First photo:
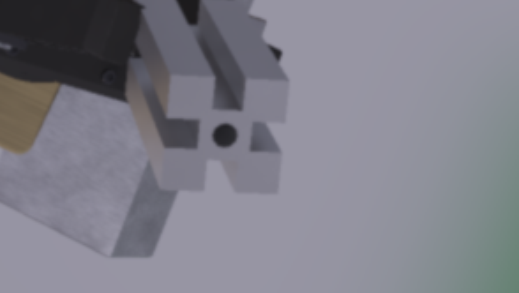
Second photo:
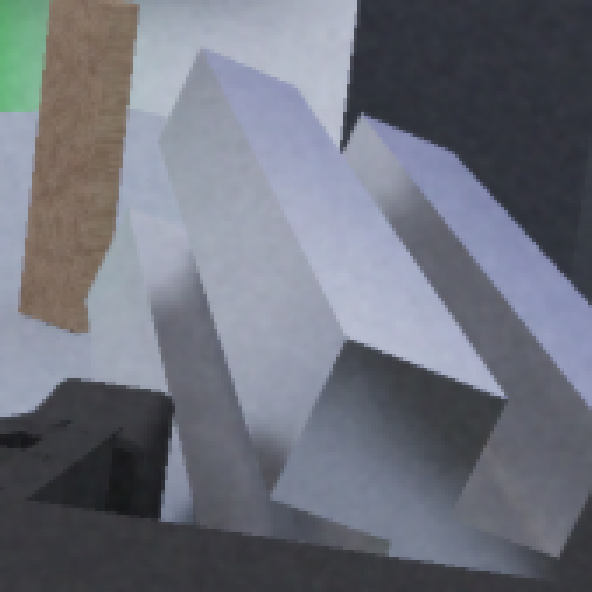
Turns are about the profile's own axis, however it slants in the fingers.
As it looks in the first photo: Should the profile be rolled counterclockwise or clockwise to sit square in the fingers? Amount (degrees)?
Clockwise, 18°
